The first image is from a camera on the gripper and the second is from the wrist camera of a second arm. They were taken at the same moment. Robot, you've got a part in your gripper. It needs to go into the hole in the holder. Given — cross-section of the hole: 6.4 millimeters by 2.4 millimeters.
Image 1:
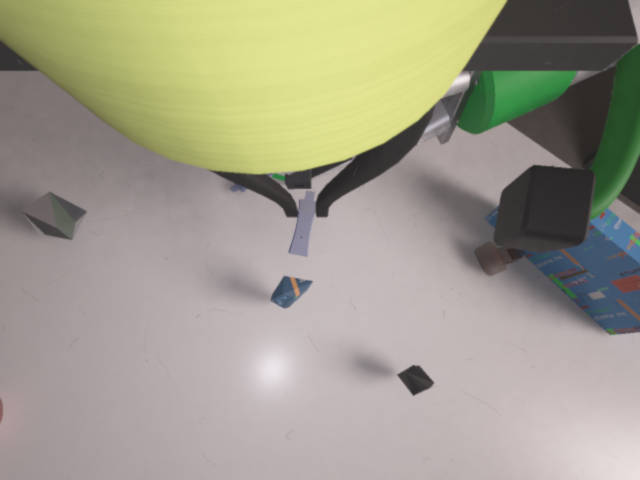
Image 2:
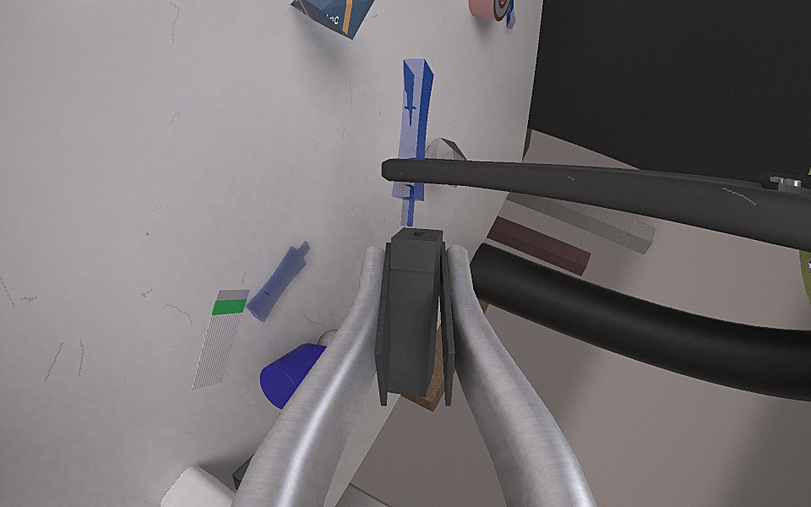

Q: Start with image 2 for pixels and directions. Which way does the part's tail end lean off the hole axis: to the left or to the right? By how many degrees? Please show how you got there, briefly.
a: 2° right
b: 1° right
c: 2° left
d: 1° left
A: Tip at (406, 226)
30 mm back along its center line: (416, 100)
If it were straight, that would be at (411, 95)
The difference has a component of 5.0 px to the right
At about 4.34 px/mm, that's 5.0 / 4.34 = 1.2 mm
Its tail end leans asin(1.2 / 30) = 2° that way, so its tip points to the left
So: a
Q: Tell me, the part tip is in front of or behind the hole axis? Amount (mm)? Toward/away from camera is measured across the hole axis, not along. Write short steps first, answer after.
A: Image 2: tip at (406, 226), hole at (418, 233)
Image 1: tip at (310, 191), hole at (298, 185)
Let g be the gap along the axis, d the offset away from image 2's camera, and s the offset to the right in image 2
s ≈ -3.0 mm
In image 2 it looks 1.7 mm out along the axis: 0.98 g + 0.2 d = 1.7
In image 1 it looks 7.4 mm across the axis (right is positive): -0.95 d - 0.32 s = 7.4
Solving: g = 3.1 mm, d = -6.8 mm
So: 6.8 mm in front
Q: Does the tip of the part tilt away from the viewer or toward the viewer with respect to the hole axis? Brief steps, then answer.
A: If it were straight, the part would be seen about 80° from end-on
It's seen about 90° from end-on
Its tail end leans 90 - 80 = 10° away from the viewer, so its tip points toward the viewer
So: toward
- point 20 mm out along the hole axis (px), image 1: (298, 218)
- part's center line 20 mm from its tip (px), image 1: (304, 223)
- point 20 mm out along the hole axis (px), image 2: (422, 152)
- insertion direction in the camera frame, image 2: [-0.04, 0.97, 0.24]
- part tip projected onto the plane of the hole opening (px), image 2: (405, 239)
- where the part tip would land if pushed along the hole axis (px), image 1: (310, 186)
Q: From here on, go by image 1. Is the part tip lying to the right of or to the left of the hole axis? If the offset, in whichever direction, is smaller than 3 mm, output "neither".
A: right
